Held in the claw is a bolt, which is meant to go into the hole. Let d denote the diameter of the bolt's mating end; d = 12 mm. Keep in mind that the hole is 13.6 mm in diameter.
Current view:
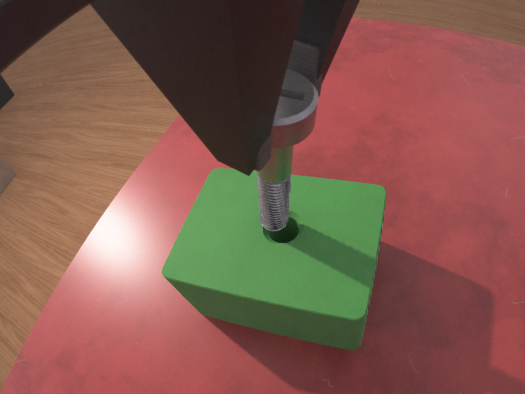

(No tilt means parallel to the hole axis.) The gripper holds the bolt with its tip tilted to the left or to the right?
The tip is tilted to the left.

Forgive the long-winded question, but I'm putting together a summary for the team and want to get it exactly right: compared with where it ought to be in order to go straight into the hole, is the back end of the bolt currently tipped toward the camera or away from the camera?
Toward

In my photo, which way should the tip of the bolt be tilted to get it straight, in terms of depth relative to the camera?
Toward the camera

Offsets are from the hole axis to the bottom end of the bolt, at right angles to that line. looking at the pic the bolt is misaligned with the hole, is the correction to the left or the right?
to the right

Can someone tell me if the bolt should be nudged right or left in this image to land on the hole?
It should be nudged right.

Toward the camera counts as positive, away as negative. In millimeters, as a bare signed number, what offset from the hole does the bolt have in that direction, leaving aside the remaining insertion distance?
-3

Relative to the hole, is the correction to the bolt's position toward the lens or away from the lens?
Toward the lens
